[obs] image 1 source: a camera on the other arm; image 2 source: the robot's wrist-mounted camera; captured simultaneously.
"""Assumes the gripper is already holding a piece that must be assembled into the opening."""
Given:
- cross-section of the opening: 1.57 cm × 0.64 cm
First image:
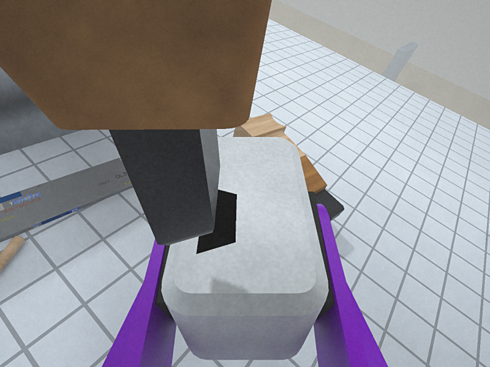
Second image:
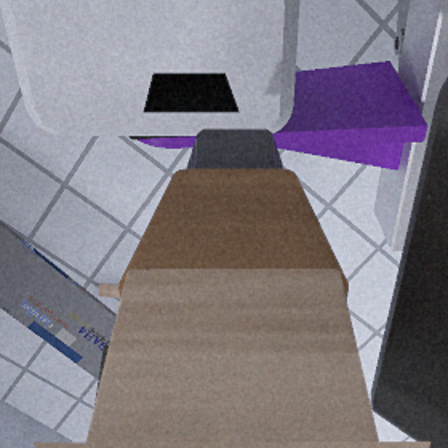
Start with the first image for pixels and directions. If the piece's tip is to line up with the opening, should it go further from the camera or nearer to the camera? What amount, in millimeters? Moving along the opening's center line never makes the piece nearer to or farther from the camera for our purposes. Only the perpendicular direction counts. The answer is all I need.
Further, 6.7 mm
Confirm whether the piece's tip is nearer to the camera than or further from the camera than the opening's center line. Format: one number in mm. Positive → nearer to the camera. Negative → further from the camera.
6.7
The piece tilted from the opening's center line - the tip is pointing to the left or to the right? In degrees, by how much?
0 deg
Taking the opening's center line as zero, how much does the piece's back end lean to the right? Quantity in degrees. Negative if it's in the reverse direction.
0
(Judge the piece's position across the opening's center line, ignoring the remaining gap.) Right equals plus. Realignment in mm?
3.2 mm
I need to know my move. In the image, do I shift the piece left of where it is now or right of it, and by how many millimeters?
Right of it, 3.2 mm
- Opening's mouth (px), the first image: (218, 216)
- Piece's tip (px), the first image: (196, 204)
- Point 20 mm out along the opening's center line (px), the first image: (208, 121)
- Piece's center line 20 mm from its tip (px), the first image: (164, 45)
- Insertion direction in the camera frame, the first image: [0.00, 0.71, 0.70]
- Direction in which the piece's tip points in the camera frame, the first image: [0.01, 0.71, 0.71]
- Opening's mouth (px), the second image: (190, 93)
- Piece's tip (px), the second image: (235, 144)
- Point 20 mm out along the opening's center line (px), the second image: (183, 165)
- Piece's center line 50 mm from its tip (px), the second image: (234, 400)
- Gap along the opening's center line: 11.7 mm
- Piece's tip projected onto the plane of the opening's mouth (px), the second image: (235, 104)
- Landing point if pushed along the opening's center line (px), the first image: (205, 250)
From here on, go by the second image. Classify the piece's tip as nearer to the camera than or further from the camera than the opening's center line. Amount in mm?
Further, 1.2 mm
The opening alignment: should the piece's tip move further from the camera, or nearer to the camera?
Nearer
